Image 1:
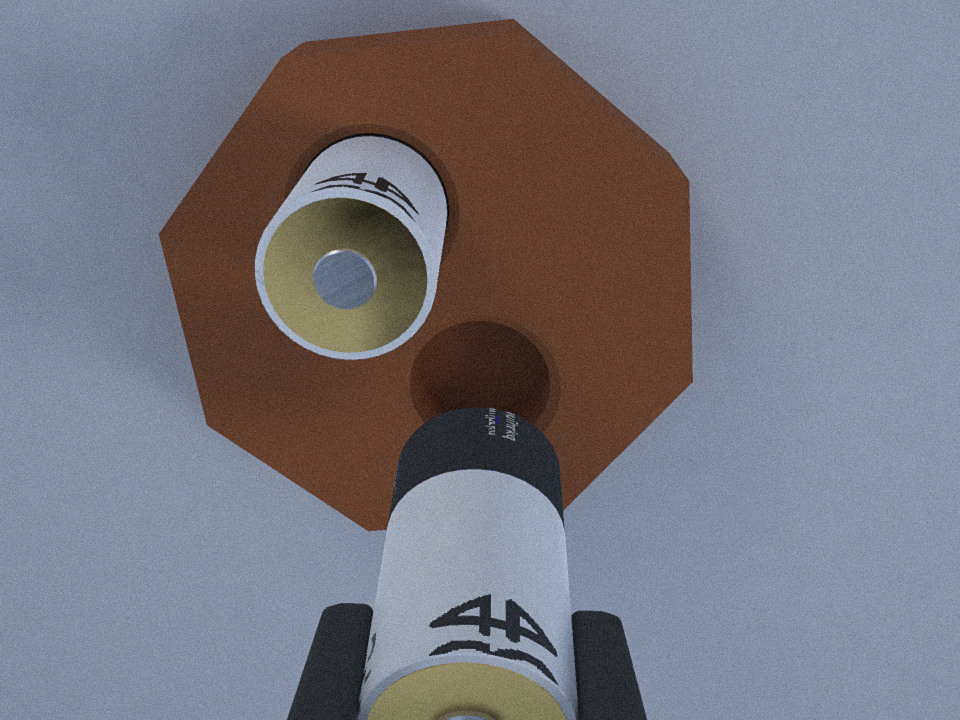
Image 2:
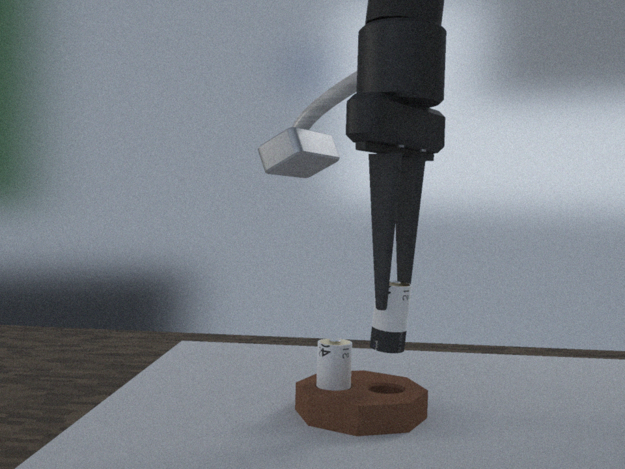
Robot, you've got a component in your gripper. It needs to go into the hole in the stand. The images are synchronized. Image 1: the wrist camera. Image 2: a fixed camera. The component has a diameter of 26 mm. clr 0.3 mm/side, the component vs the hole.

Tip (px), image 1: (478, 474)
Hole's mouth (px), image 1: (479, 390)
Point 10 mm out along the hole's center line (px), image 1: (478, 415)
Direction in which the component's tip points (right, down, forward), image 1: [0.03, -0.50, 0.86]
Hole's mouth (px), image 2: (385, 388)
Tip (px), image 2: (386, 348)
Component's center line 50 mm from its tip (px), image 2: (394, 283)
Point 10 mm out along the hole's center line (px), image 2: (385, 374)
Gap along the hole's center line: 30 mm
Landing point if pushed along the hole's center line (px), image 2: (385, 387)
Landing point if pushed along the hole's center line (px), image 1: (481, 390)
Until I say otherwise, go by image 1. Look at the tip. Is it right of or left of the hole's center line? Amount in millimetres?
0 mm
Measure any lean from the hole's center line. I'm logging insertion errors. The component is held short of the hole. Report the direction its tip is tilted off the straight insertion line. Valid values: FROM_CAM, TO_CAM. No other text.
TO_CAM
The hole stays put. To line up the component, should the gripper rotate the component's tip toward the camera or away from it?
Rotate the tip 5° away from the camera.
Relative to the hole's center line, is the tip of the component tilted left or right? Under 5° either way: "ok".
ok
